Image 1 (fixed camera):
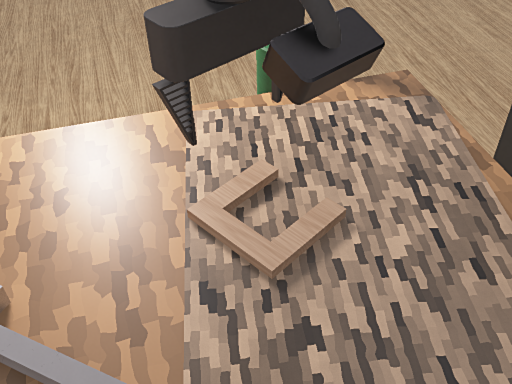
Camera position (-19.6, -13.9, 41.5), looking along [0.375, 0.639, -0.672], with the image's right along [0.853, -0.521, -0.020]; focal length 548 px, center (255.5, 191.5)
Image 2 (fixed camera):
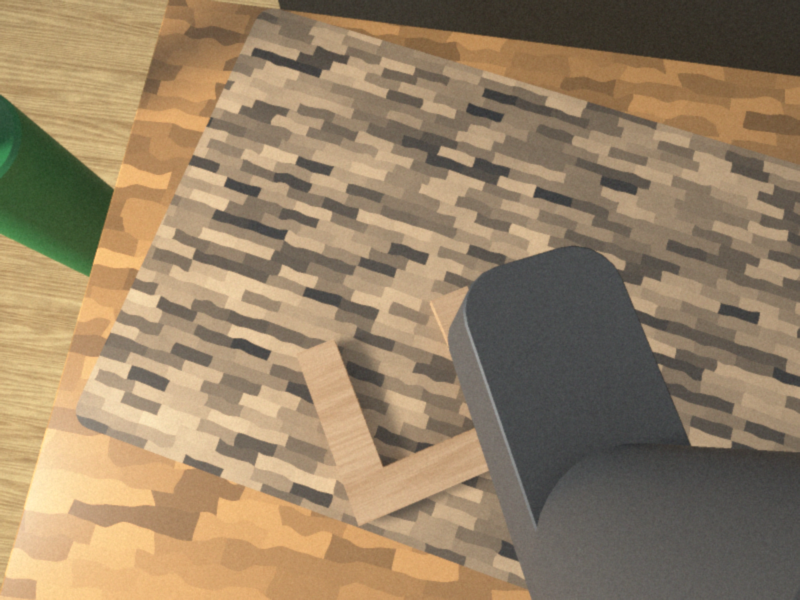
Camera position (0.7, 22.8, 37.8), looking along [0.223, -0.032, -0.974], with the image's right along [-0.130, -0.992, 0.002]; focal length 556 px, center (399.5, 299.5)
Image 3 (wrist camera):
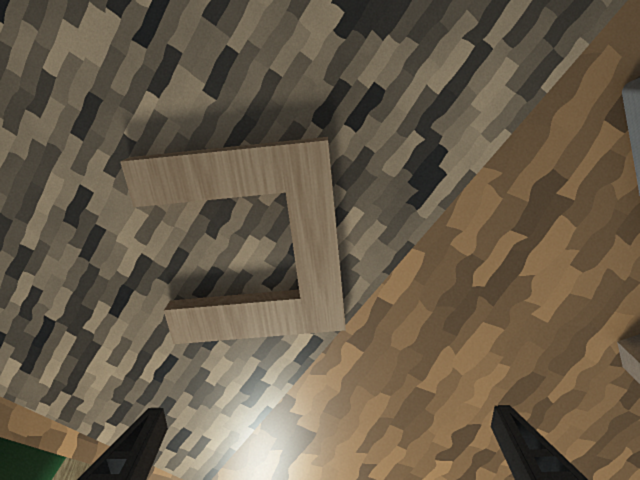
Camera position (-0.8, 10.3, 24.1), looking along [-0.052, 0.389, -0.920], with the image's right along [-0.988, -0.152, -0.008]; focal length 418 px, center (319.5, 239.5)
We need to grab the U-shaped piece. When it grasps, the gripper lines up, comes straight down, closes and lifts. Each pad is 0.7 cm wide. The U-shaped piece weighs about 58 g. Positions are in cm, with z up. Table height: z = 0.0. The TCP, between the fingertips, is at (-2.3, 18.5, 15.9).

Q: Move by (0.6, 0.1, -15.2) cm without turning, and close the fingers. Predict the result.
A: It's held firmly, and lifts cleanly.
